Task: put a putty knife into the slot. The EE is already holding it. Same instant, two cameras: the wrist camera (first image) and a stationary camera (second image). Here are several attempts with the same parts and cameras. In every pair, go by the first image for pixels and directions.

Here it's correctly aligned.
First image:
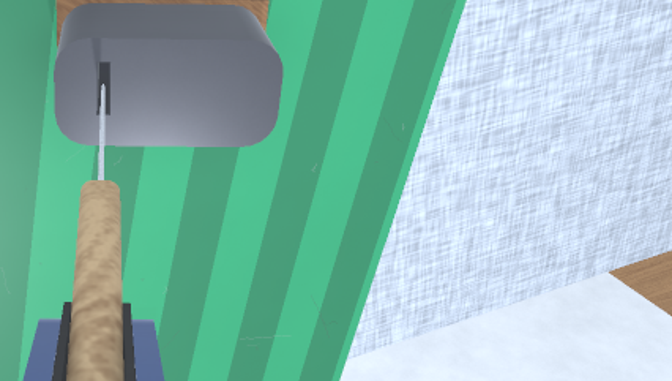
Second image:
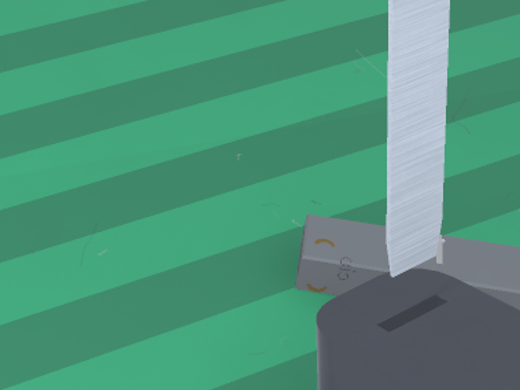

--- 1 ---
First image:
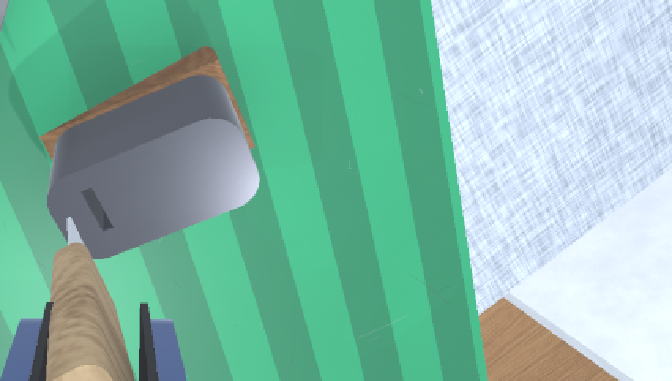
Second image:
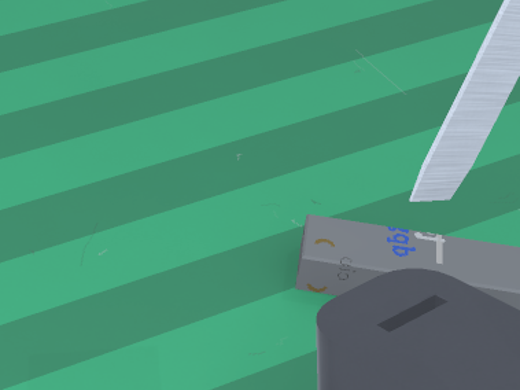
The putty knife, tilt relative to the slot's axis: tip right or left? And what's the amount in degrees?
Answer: 3° left
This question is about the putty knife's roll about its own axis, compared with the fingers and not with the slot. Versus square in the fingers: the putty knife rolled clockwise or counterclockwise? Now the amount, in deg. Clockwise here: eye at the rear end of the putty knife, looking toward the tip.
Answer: 26° counterclockwise
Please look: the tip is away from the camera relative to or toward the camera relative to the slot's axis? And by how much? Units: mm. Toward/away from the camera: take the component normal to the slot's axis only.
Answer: 4.7 mm toward

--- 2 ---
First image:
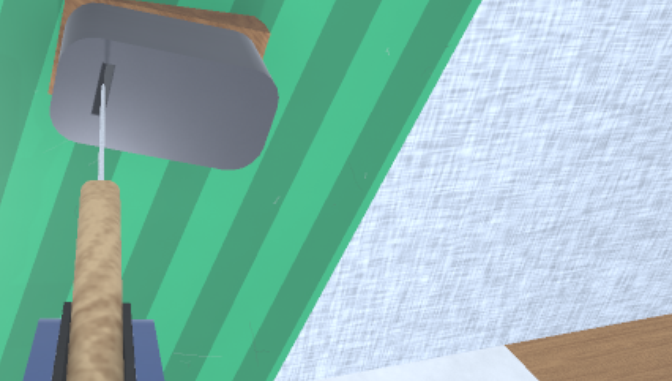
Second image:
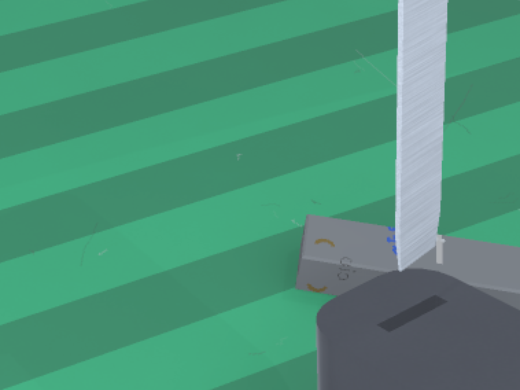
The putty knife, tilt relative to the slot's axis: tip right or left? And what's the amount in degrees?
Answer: 0°
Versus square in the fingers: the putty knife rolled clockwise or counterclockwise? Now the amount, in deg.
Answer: 0°
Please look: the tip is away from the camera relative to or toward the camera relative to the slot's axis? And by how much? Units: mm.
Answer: 0.9 mm toward

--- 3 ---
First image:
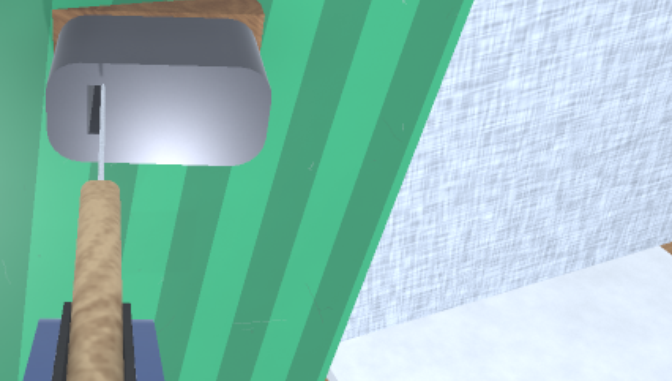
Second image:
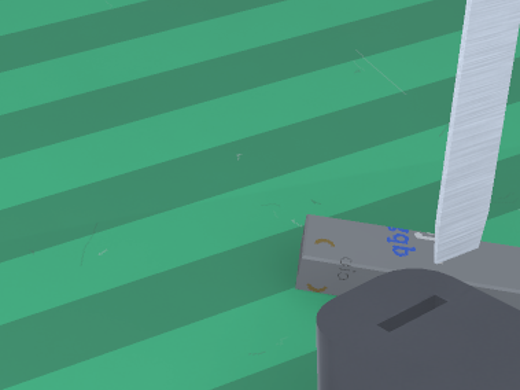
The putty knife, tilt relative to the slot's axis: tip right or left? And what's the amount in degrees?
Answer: 2° left
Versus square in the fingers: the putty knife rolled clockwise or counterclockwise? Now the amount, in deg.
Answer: 0°
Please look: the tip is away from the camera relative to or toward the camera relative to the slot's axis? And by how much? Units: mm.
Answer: 8.8 mm toward
